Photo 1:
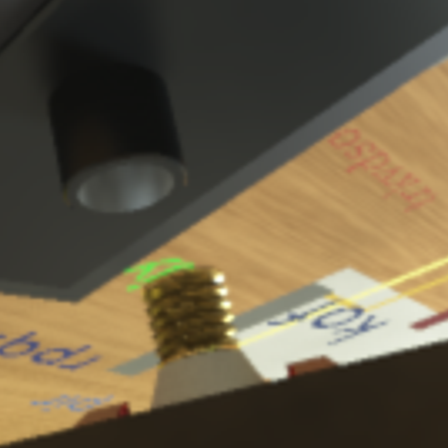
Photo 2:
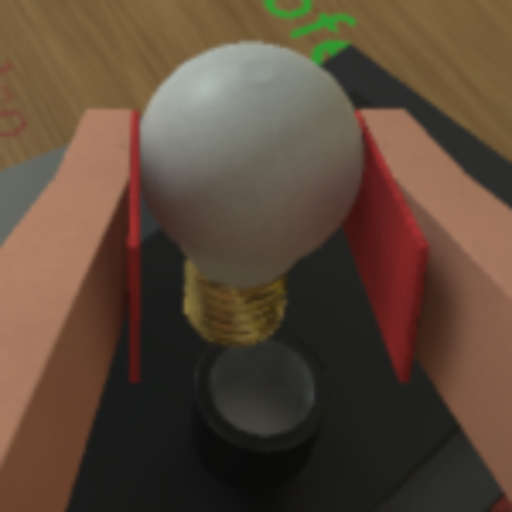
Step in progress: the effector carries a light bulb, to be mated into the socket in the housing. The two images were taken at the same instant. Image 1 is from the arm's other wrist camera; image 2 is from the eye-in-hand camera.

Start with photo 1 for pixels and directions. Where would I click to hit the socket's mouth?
(126, 189)
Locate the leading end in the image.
(181, 280)
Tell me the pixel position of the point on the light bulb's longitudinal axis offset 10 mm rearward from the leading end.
(197, 348)
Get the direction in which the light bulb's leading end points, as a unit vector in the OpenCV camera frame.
[-0.23, -0.95, 0.21]
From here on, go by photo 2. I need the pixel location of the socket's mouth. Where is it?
(261, 385)
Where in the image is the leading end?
(233, 308)
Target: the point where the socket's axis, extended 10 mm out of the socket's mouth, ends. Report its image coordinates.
(269, 349)
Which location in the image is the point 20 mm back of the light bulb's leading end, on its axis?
(244, 196)
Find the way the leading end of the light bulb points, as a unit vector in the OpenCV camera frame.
[0.01, 0.68, 0.73]
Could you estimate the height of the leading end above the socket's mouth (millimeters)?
14
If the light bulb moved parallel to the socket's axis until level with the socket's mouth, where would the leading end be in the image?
(225, 361)
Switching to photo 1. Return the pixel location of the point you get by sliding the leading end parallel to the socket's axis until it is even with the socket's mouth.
(161, 192)
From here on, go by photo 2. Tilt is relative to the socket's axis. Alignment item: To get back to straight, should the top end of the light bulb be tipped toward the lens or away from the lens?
The top end should be tipped 6° toward the lens.
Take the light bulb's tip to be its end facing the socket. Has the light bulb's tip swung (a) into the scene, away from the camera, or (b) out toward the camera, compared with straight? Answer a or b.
b
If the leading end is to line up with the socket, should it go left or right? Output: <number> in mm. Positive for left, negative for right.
-5
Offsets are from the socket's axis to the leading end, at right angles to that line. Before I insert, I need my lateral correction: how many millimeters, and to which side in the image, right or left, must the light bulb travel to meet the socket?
5 mm, right
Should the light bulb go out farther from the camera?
No
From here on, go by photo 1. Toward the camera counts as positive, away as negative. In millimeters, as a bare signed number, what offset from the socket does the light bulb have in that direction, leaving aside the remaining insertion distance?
-3
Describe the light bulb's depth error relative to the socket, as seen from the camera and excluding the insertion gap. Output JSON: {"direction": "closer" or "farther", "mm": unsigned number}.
{"direction": "farther", "mm": 3}
